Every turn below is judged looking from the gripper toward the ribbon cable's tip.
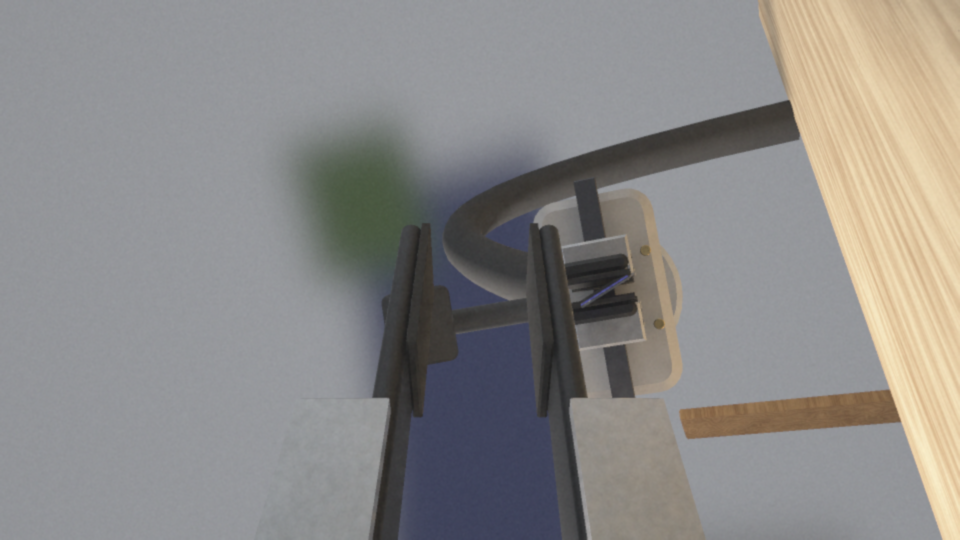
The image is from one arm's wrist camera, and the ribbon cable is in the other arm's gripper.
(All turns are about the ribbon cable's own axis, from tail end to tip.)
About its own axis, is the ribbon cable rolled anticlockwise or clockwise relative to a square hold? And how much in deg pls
23° clockwise

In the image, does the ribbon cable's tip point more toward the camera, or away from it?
Toward
